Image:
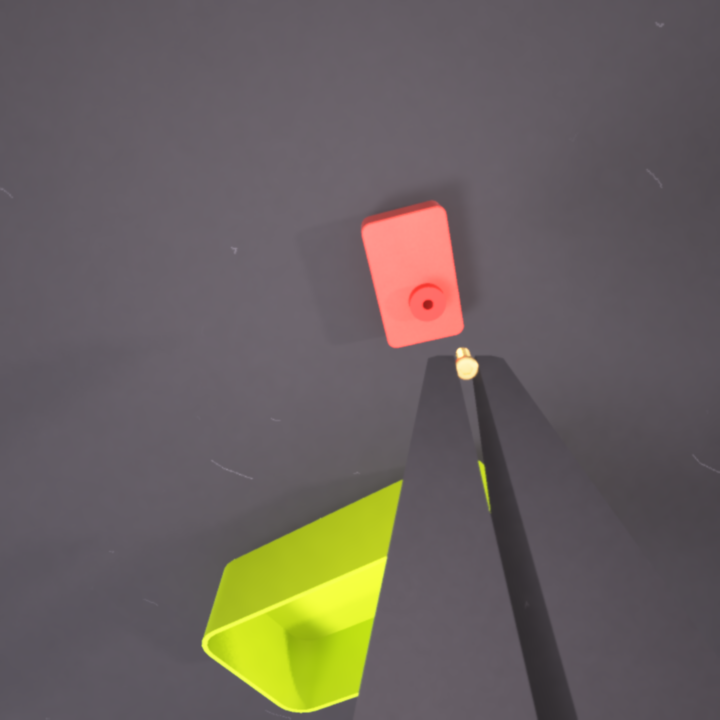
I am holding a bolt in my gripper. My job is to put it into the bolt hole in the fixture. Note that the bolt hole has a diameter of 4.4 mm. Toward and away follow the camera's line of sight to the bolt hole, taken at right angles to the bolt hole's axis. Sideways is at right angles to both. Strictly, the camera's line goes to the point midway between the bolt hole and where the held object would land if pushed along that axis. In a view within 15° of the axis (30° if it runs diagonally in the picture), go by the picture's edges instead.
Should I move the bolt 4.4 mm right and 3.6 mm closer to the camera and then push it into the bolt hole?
Not yet. That move goes the wrong way. Swing the bolt's tail end 3 degrees right and 16 degrees farther from the camera, pivoting on its tip. Move the bolt 4.4 mm left and 3.6 mm closer to the camera. Then guide it straight in.
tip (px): (462, 353)
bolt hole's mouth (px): (428, 304)
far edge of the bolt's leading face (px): (465, 359)
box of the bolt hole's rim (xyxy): [422, 299, 433, 309]
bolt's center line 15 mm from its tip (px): (465, 366)
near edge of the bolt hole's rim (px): (425, 299)
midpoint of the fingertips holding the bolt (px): (462, 361)
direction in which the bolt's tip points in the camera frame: [0.17, -0.24, 0.96]
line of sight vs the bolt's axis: 14 degrees
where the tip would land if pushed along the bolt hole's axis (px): (442, 308)
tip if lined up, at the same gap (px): (445, 349)
